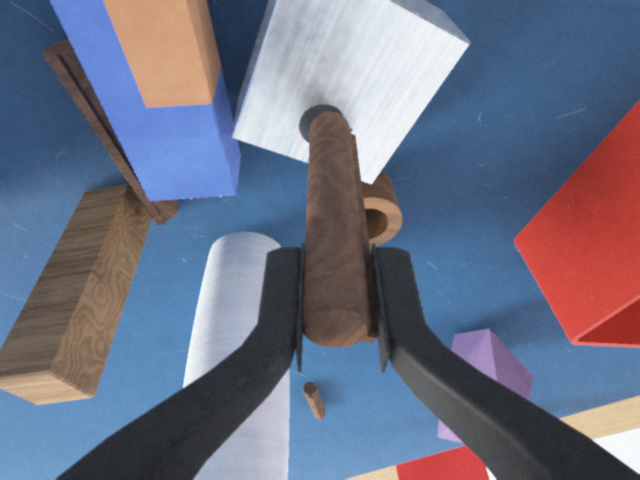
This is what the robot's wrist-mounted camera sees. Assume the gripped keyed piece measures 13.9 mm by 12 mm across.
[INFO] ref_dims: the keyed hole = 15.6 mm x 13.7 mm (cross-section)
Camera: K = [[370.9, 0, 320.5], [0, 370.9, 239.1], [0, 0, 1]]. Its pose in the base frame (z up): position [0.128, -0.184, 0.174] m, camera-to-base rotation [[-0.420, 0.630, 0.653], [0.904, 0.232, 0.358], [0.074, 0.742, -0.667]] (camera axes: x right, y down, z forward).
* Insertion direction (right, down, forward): [-0.07, -0.74, 0.67]
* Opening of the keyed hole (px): (322, 126)
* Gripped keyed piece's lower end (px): (329, 129)

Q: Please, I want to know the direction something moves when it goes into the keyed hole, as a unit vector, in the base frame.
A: [0.00, 0.00, -1.00]
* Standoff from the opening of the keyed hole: 1.3 mm

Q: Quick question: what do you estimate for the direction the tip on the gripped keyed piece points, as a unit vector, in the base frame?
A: [0.01, 0.08, -1.00]
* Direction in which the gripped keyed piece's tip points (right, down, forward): [0.00, -0.72, 0.70]

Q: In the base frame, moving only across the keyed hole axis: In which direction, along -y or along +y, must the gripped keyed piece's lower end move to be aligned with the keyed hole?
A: -y
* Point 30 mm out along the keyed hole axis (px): (331, 190)
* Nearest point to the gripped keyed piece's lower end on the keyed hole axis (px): (322, 128)

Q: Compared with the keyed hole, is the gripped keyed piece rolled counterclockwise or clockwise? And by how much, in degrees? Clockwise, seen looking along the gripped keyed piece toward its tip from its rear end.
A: Counterclockwise, 2 deg

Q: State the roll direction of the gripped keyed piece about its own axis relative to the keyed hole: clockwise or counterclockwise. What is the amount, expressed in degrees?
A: Counterclockwise, 2 deg

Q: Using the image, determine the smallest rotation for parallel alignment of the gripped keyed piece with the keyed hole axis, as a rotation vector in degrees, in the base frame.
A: [-5, 0, 0]

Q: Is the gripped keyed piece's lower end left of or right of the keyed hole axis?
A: Right

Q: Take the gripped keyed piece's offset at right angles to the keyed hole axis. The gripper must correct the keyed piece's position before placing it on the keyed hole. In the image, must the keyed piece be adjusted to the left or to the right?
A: To the left
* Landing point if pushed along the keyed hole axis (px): (329, 126)

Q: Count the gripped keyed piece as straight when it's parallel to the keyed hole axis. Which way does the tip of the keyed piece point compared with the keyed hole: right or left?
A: Right

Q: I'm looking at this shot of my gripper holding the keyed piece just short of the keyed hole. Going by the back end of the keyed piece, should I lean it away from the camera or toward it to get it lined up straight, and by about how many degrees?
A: Away from the camera, 3°
